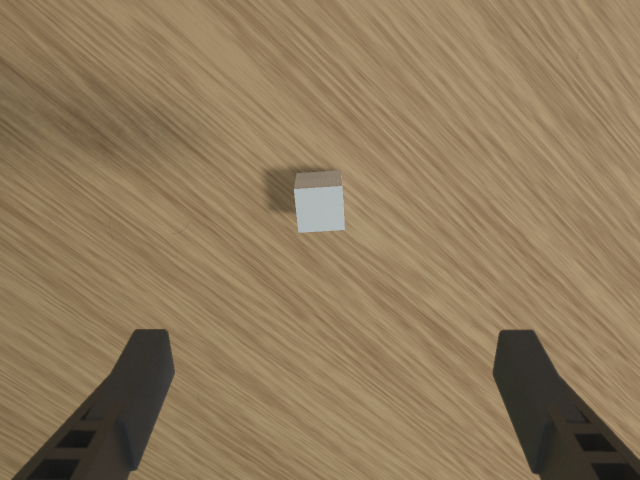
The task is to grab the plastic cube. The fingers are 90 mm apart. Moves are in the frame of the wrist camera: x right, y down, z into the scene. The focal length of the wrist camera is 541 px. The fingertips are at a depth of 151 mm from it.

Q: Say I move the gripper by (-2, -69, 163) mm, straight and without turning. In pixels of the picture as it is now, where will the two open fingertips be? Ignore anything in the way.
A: (244, 175) and (399, 174)

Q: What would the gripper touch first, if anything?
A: The table
